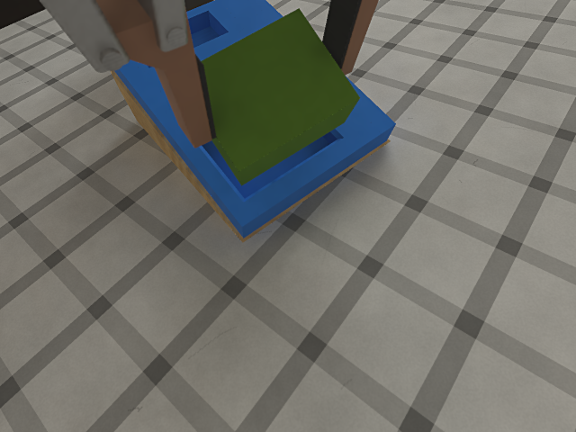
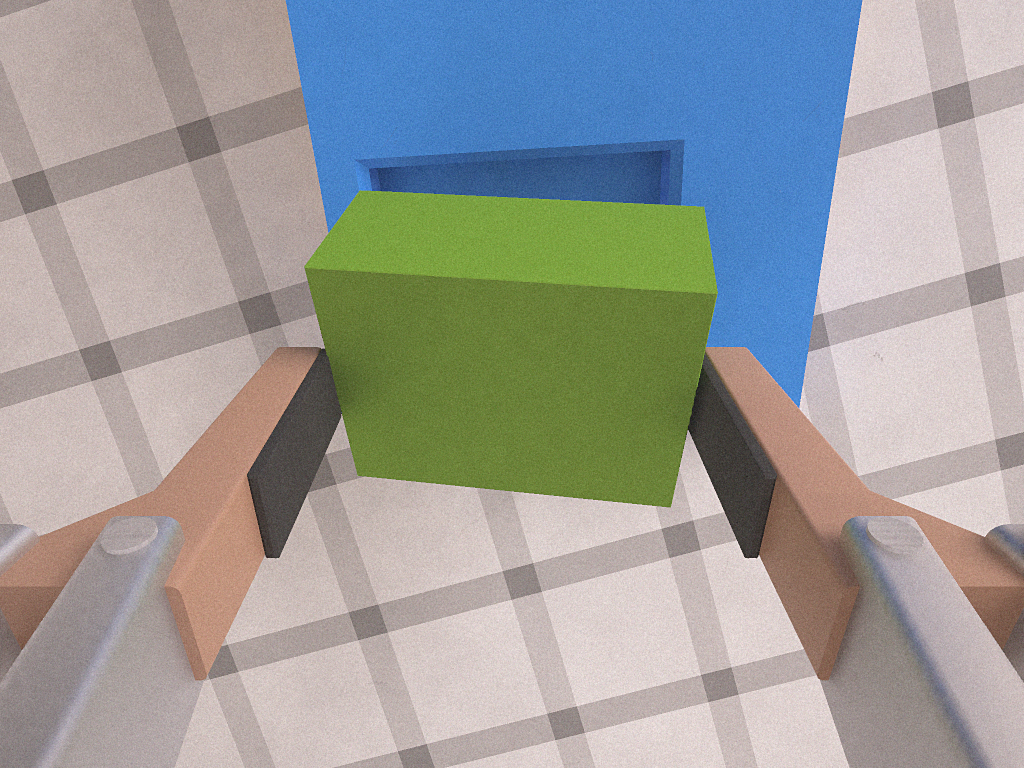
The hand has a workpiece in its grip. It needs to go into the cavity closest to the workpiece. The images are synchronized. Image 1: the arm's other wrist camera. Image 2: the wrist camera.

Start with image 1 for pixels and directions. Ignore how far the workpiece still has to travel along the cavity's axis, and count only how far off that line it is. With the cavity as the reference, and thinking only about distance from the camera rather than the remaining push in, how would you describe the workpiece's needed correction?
Further from the camera
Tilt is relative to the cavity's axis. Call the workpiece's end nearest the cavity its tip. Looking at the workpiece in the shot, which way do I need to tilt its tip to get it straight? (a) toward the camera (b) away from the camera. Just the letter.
a
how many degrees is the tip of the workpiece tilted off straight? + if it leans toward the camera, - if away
-16°
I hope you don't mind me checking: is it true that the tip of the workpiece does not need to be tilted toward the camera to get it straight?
No
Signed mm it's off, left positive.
-1 mm
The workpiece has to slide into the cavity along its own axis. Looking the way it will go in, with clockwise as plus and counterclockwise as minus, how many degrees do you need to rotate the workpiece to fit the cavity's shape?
-3°
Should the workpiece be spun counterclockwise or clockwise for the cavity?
Counterclockwise
